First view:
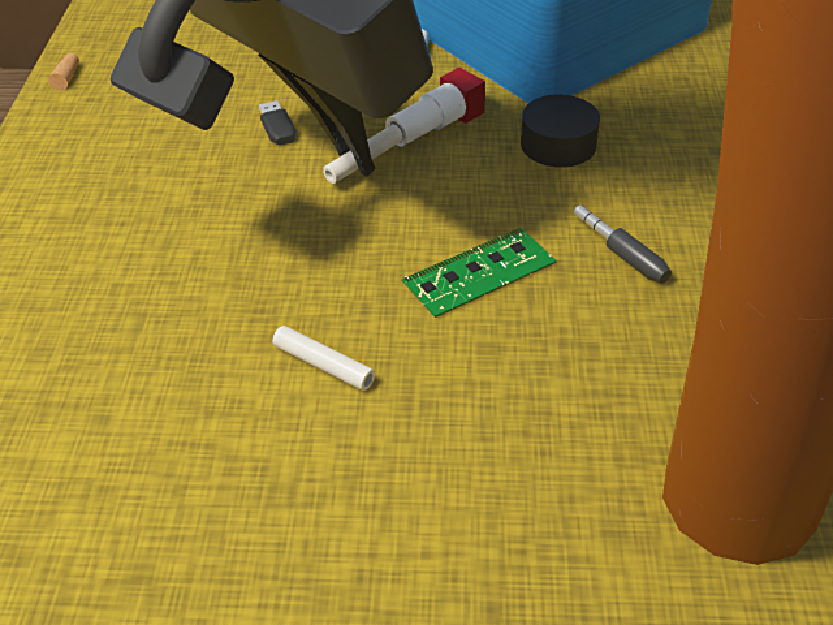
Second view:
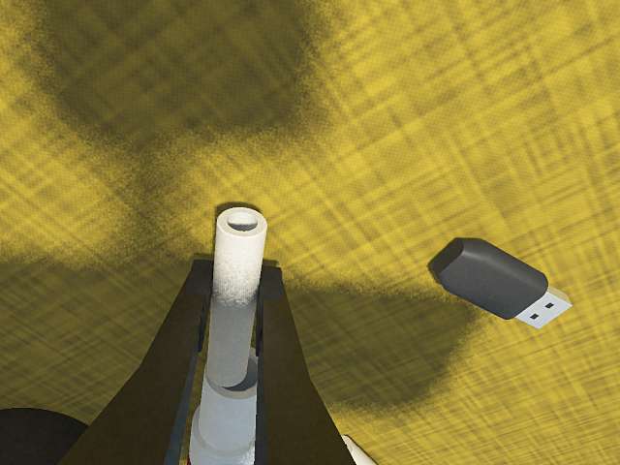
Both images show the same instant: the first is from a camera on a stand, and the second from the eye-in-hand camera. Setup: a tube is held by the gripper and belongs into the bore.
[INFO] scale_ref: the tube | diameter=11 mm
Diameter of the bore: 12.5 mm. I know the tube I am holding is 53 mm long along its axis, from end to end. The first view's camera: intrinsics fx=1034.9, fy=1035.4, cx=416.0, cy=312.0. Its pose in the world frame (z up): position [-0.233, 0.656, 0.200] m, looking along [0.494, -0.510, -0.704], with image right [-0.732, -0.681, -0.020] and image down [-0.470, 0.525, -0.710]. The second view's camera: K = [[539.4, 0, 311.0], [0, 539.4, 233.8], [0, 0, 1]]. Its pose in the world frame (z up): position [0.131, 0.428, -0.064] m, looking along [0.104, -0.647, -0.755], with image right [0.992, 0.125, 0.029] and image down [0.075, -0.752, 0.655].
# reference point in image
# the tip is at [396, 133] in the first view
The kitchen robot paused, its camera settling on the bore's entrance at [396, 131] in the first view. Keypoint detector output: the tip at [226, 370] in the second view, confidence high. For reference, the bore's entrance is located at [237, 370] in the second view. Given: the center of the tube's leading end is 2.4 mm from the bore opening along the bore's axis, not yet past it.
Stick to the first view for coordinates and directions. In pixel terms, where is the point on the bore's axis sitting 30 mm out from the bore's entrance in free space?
[357, 153]

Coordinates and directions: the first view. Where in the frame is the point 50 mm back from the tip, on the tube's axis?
[333, 172]

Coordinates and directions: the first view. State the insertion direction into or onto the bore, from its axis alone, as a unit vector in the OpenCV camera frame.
[0.73, -0.49, 0.47]

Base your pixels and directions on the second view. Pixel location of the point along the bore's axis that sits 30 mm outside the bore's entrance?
[250, 300]

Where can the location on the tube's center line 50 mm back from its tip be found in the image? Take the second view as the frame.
[241, 231]

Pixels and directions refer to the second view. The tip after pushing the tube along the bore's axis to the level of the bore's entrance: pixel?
[226, 375]

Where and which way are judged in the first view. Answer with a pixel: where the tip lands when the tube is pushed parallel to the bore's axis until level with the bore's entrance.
[399, 131]

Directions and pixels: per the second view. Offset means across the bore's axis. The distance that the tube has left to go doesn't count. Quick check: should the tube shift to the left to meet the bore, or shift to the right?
It should shift to the right.

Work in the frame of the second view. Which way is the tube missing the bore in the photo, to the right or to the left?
It's missing it to the left.

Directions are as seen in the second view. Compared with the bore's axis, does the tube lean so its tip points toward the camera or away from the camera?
toward

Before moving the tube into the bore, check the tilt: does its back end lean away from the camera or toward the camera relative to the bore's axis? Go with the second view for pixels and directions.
away

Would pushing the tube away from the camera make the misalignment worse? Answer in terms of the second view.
No

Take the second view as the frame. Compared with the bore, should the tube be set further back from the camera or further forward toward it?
Further back
